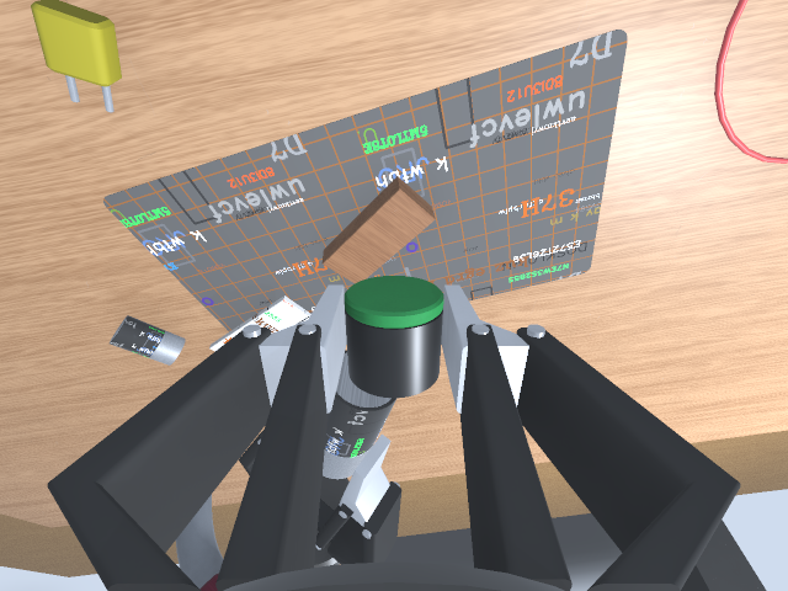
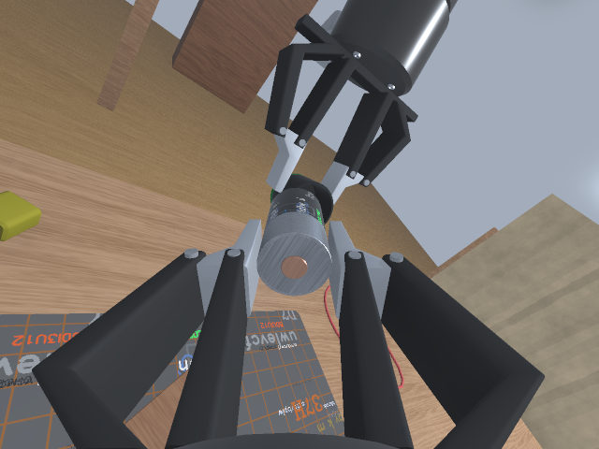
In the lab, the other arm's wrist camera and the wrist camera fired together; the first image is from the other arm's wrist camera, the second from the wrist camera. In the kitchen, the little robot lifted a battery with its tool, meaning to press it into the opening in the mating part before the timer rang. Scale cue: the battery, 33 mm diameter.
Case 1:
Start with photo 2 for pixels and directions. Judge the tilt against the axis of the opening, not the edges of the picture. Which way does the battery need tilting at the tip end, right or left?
Left

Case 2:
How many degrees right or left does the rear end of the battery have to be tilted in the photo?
22° right.

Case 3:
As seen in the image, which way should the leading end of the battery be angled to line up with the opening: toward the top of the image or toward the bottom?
bottom

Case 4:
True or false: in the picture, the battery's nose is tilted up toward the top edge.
True

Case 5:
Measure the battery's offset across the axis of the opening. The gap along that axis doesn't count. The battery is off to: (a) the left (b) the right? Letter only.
a
